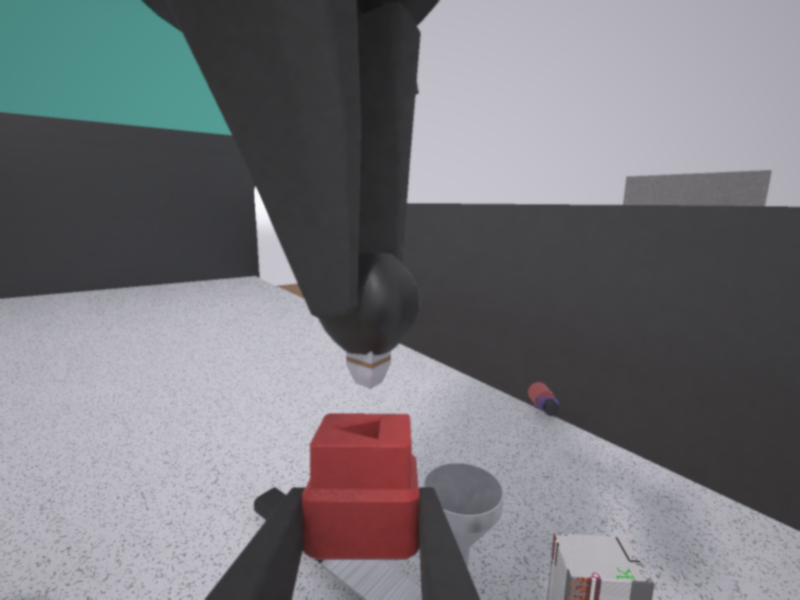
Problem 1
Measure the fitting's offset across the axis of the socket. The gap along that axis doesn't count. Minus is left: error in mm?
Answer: 1.3 mm
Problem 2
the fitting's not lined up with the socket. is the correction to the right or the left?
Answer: to the left
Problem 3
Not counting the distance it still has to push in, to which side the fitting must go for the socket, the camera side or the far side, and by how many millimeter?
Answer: To the camera side, 5.0 mm.
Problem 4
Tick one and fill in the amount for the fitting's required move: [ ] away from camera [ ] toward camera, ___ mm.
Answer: Toward camera, 5.0 mm
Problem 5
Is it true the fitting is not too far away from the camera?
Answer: No
